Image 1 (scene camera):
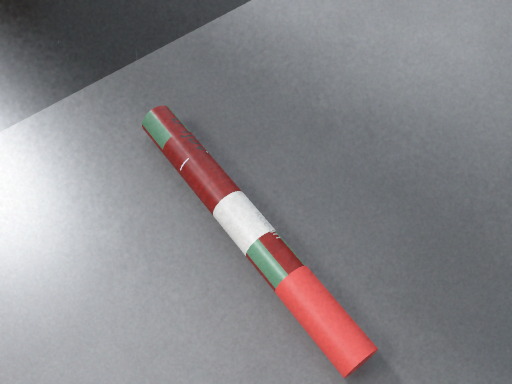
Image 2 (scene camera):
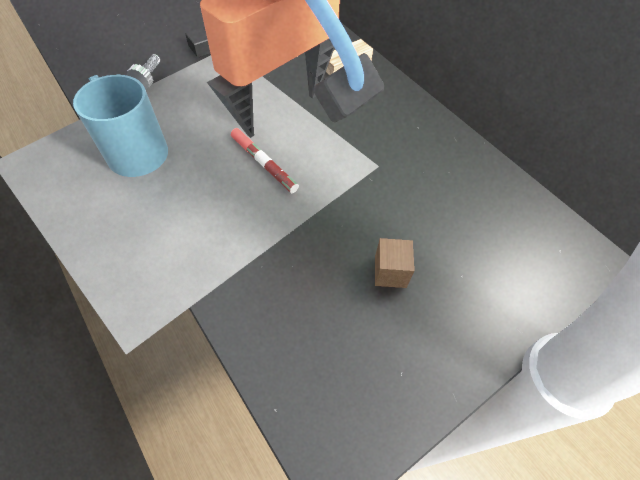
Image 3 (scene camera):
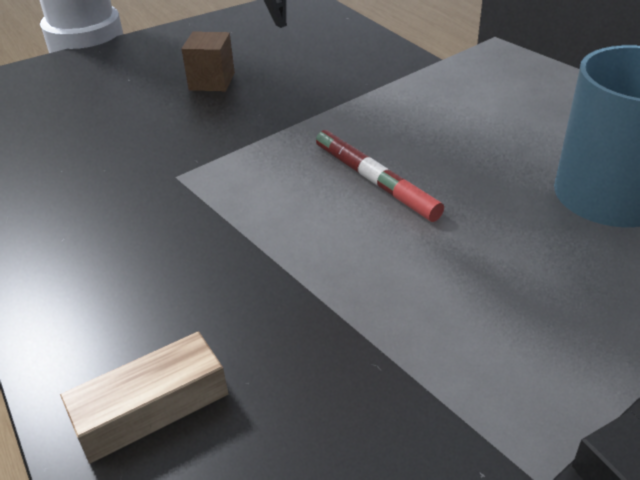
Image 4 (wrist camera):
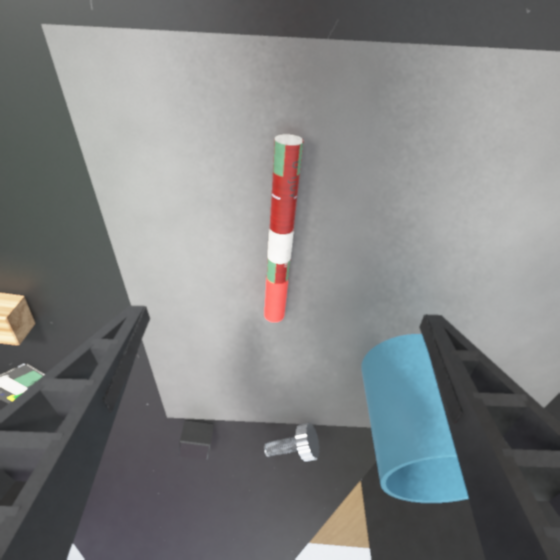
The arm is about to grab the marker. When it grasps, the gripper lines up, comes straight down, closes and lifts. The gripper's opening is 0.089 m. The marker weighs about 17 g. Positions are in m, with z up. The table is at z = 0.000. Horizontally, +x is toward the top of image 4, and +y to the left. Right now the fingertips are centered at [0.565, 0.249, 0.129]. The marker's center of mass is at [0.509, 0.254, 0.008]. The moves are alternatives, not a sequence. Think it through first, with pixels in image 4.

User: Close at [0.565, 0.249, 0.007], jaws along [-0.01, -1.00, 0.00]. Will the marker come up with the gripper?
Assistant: Open fingertips: [212, 162] and [365, 166]
Their height above the table: 0.007 m
Way in: clear.
The fingers overlap it by 0.009 m from their tips.
Width at the pads: 0.015 m
Once gripped, the pads press on it head-on.
Weight: about 17 g
Center of mass: [280, 243], 0.056 m horizontally from the middle of where it's gripped
The pads can hold that.
Answer: Yes

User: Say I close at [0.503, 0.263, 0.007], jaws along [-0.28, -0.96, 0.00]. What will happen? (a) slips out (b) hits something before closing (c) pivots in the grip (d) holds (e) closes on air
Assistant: Open fingertips: [204, 233] and [328, 264]
Their height above the table: 0.007 m
Way in: clear.
The fingers overlap it by 0.009 m from their tips.
Width at the pads: 0.016 m
Once gripped, the pads press on it about 5° from head-on.
Weight: about 17 g
Center of mass: [280, 243], 0.008 m horizontally from the middle of where it's gripped
The pads can hold that.
Answer: d

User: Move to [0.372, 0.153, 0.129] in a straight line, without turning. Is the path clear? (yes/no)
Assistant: Path of the gripper's tip: [284, 316] to [426, 519]
Height above the table: 0.129 m to 0.129 m
Nothing is in the way.
Answer: yes

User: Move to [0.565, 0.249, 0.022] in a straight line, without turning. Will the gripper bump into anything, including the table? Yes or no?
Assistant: Path of the gripper's tip: [284, 316] to [288, 175]
Height above the table: 0.129 m to 0.022 m
Nothing is in the way.
Answer: No

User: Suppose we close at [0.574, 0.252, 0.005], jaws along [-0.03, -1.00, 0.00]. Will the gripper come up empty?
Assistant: Open fingertips: [206, 142] and [362, 149]
Their height above the table: 0.005 m
Way in: clear.
The fingers overlap it by 0.011 m from their tips.
Width at the pads: 0.015 m
Once gripped, the pads press on it head-on.
Weight: about 17 g
Center of mass: [280, 243], 0.066 m horizontally from the middle of where it's gripped
The pads can hold that.
Answer: No.
